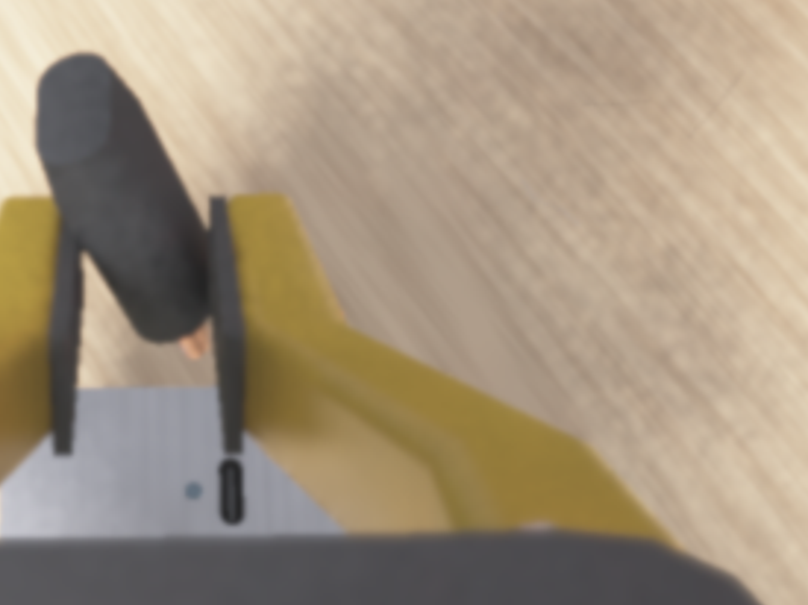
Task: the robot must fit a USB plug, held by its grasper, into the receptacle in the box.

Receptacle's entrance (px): (231, 491)
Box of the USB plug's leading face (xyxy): [182, 285, 209, 359]
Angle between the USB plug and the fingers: 58°
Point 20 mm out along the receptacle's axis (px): (239, 397)
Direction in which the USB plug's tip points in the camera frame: [0.34, 0.55, 0.76]
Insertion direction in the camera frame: [0.03, 0.59, 0.80]
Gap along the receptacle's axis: 34 mm
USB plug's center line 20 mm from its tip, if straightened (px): (199, 189)
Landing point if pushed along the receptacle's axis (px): (189, 491)
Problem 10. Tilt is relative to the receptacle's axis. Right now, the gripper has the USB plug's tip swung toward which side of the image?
Right
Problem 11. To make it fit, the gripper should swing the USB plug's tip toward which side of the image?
Left
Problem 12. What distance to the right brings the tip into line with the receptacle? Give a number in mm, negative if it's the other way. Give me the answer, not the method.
5
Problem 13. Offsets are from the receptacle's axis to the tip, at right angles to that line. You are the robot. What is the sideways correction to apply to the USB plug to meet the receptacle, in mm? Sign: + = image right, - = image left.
+5 mm
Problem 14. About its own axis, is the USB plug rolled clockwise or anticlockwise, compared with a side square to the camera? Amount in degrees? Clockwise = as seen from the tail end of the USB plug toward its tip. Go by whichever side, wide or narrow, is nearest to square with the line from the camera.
Clockwise, 23°
